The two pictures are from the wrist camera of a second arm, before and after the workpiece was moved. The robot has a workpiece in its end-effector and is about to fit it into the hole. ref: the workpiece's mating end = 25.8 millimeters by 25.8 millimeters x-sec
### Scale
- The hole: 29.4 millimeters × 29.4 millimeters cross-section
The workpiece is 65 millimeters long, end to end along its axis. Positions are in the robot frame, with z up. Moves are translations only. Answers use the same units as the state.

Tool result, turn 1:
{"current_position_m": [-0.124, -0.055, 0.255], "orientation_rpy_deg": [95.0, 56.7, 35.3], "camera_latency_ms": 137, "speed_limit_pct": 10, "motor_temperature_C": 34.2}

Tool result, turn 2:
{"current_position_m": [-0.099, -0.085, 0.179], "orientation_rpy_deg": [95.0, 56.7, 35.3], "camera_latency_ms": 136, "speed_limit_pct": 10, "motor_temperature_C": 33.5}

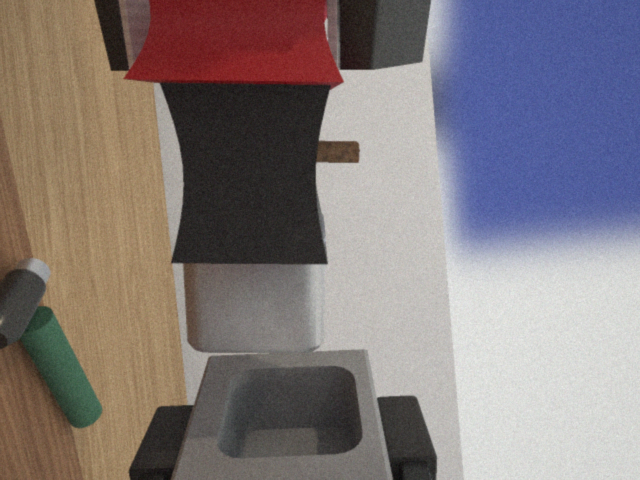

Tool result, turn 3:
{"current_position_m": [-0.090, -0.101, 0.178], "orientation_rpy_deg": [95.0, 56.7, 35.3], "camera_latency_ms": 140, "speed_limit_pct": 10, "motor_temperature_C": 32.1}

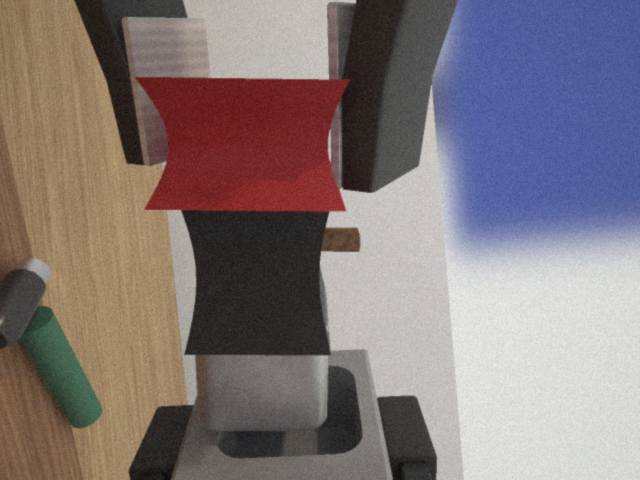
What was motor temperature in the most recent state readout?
32.1 C
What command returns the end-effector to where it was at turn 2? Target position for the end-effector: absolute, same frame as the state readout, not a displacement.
[-0.099, -0.085, 0.179]
